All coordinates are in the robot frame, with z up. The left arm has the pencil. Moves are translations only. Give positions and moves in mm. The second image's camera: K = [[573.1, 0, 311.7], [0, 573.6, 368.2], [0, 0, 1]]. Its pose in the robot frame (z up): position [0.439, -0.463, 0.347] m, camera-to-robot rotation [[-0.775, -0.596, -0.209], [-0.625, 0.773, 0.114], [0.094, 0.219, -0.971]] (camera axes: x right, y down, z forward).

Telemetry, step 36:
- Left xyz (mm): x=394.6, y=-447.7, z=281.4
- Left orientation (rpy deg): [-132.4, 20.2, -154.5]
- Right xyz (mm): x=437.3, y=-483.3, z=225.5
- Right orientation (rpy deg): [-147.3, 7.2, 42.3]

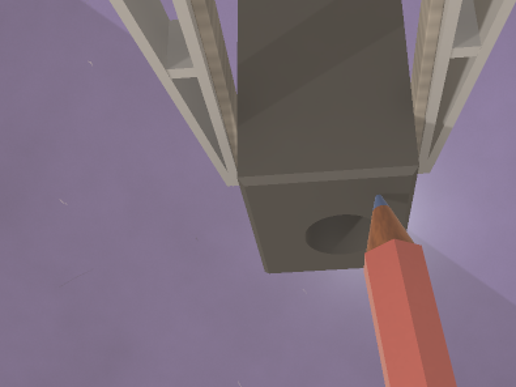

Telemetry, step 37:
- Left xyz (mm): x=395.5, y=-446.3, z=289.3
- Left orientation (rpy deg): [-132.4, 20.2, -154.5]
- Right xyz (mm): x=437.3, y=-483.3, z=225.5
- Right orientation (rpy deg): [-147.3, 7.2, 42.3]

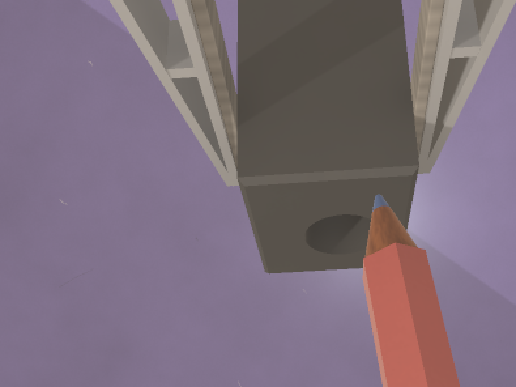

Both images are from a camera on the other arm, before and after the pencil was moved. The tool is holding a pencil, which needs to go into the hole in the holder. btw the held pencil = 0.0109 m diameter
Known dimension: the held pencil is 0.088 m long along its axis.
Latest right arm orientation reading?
[-147.3, 7.2, 42.3]
